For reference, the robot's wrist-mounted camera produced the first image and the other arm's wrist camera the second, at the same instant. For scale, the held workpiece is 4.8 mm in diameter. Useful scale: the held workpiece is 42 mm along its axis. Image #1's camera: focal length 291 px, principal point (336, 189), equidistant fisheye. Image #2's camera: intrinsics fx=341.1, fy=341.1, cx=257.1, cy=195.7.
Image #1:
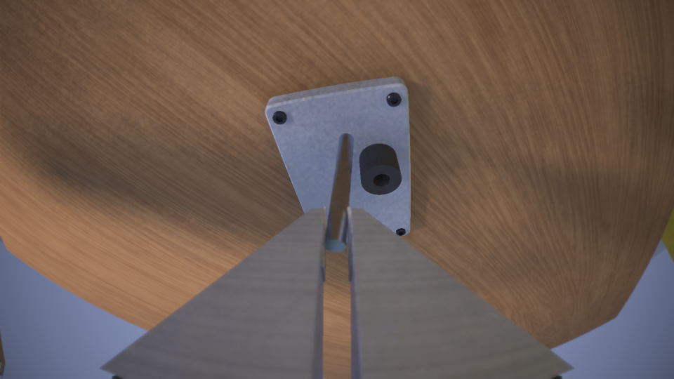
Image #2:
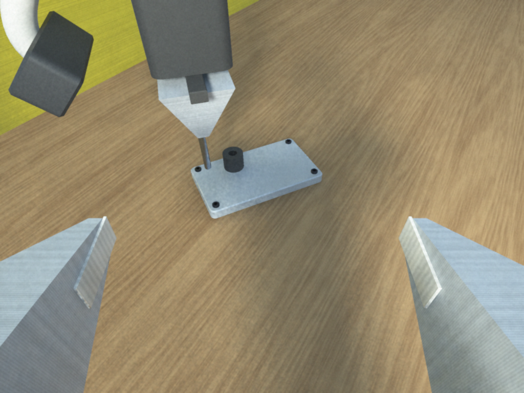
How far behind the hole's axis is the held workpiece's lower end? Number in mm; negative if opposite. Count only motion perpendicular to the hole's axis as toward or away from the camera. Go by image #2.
-15.3
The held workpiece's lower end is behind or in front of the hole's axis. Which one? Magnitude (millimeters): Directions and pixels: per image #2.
in front, 15.3 mm
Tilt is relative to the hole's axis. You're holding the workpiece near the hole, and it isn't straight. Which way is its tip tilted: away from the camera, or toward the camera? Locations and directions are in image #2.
away
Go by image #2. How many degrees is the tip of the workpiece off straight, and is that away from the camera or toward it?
5°, away from the camera
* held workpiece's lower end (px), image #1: (346, 139)
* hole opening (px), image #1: (381, 180)
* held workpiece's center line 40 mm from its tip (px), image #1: (335, 240)
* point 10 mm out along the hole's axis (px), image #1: (384, 200)
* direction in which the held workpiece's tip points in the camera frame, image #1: [0.08, -0.69, 0.72]
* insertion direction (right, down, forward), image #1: [0.00, -0.71, 0.70]
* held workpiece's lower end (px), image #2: (208, 167)
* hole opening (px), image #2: (232, 152)
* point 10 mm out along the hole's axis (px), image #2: (231, 142)
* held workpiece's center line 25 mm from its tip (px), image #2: (202, 140)
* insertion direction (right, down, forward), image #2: [0.03, 0.70, 0.71]
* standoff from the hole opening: 2.0 mm
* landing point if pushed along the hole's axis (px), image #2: (208, 169)
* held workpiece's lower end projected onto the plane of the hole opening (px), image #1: (346, 135)
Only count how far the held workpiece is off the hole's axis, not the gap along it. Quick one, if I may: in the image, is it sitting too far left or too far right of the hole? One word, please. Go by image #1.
left
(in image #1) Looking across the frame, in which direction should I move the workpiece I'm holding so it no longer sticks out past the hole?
To the right.
